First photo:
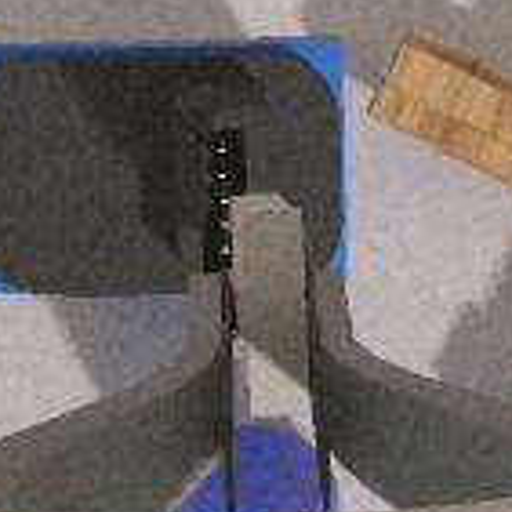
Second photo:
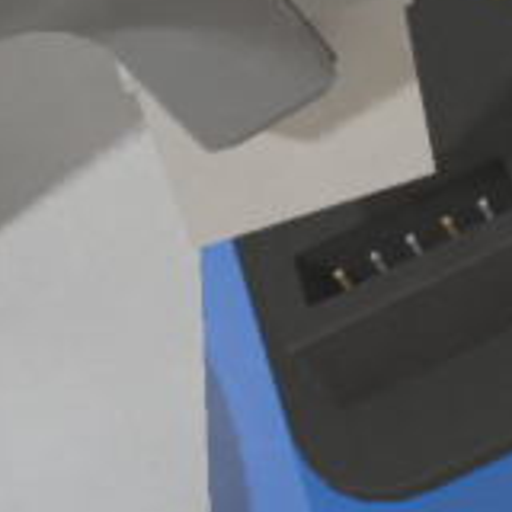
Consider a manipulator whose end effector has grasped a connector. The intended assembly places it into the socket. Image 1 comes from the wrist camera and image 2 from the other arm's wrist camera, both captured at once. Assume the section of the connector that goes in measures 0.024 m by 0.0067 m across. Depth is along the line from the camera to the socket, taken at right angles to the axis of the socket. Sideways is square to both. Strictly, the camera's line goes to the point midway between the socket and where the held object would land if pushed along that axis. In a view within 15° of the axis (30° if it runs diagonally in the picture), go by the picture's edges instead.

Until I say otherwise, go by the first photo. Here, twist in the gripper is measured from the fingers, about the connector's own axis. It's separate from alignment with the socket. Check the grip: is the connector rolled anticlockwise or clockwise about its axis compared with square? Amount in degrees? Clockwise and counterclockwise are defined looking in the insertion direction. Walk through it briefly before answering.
Across its leading end, its midline runs from (233, 278) to (280, 275)
Square in the fingers, that would run from (233, 277) to (280, 275)
So it's rolled about 1° anticlockwise
Answer: 1° anticlockwise
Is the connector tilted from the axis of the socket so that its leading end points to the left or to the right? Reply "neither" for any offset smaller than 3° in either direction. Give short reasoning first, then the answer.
Leading end at (257, 276)
20 mm back along its center line: (270, 304)
If it were straight, that would be at (260, 339)
The difference has a component of 10.9 px to the right
At about 8.07 px/mm, that's 10.9 / 8.07 = 1.4 mm
Its back end leans asin(1.4 / 20) = 4° that way, so its leading end points to the left
Answer: Left
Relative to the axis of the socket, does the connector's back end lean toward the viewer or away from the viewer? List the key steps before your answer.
If it were straight, the connector would be seen about 24° from end-on
It's seen about 11° from end-on
Its back end leans 24 - 11 = 13° toward the viewer, so its leading end points away from the viewer
Answer: Toward
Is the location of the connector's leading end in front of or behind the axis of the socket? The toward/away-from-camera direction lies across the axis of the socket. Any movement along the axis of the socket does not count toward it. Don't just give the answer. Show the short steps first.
The first photo: leading end at (257, 276), socket at (223, 204)
The second photo: leading end at (306, 186), socket at (405, 230)
Let g be the gap along the axis, d the offset away from the first photo's camera, and s the offset to the right in the first photo
s ≈ 4.8 mm
In the first photo it looks 10.3 mm out along the axis: 0.34 g + 0.94 d - 0.04 s = 10.3
In the second photo it looks 8.8 mm out along the axis: 0.65 g + 0.16 d - 0.75 s = 8.8
Solving: g = 17.9 mm, d = 4.7 mm
Answer: Behind
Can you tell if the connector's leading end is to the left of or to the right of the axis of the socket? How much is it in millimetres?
4.8 mm right
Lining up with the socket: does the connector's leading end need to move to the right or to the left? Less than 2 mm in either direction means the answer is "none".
Left
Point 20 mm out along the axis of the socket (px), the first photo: (222, 252)
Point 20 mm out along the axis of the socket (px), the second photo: (330, 118)
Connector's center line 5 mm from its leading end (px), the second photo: (297, 154)
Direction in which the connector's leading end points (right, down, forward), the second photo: [0.13, 0.61, 0.78]
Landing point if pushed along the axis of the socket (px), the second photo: (375, 283)
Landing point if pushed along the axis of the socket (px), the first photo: (255, 231)
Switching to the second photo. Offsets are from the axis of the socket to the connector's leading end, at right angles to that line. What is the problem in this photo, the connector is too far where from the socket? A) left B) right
A
